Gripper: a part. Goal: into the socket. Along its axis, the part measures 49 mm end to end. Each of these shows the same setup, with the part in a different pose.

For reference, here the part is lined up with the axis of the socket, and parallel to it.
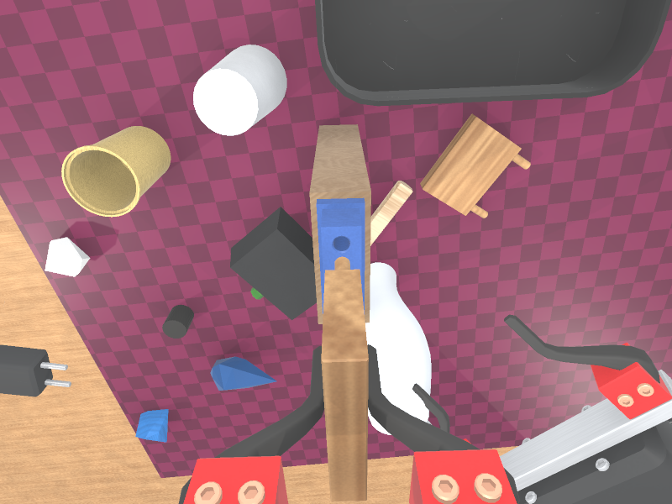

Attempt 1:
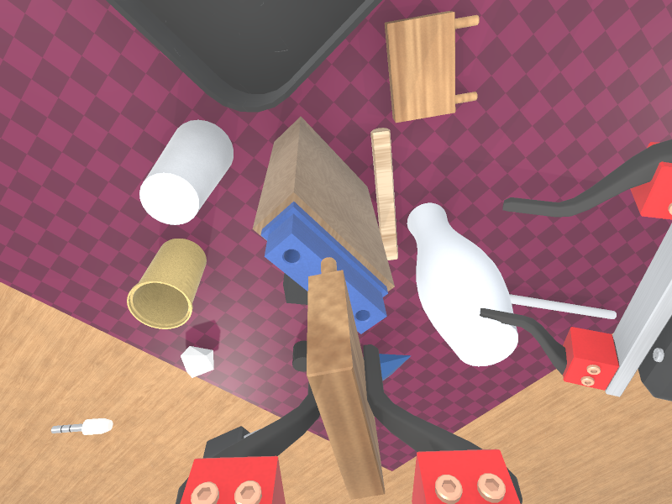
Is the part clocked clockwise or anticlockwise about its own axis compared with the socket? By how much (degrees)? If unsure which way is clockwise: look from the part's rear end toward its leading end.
31 degrees clockwise
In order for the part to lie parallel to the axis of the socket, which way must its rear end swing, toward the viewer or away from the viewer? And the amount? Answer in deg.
0 degrees
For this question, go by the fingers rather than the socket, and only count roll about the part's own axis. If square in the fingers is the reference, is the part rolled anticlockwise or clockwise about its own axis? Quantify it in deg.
9 degrees anticlockwise
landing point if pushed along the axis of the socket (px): (337, 281)
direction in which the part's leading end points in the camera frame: [-0.06, -0.54, 0.84]

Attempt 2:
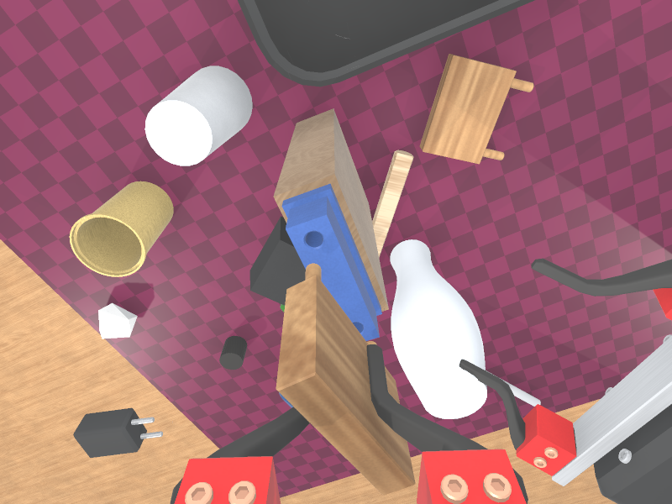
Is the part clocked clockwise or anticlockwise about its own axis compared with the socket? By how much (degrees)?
9 degrees anticlockwise
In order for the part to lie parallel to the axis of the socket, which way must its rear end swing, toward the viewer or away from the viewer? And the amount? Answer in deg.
2 degrees toward
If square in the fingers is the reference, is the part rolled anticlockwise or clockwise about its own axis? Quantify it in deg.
28 degrees anticlockwise
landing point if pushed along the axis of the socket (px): (343, 303)
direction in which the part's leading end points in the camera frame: [-0.05, -0.53, 0.84]

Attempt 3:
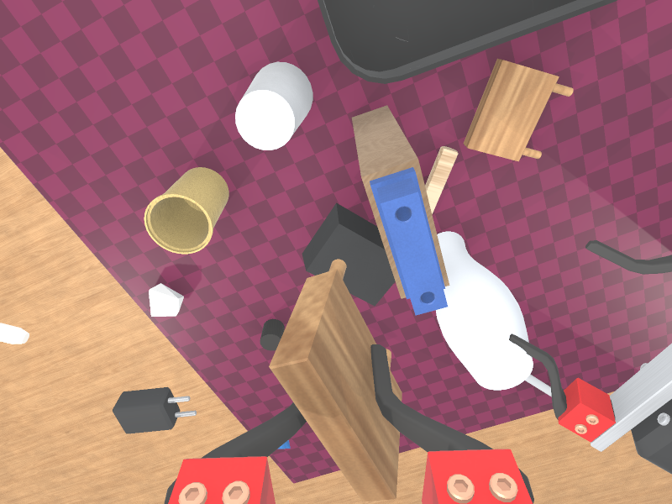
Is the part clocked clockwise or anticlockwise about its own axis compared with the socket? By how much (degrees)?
6 degrees anticlockwise
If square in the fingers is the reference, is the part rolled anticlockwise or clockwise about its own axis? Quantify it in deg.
24 degrees anticlockwise
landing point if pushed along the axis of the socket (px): (359, 274)
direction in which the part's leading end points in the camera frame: [0.16, -0.50, 0.85]
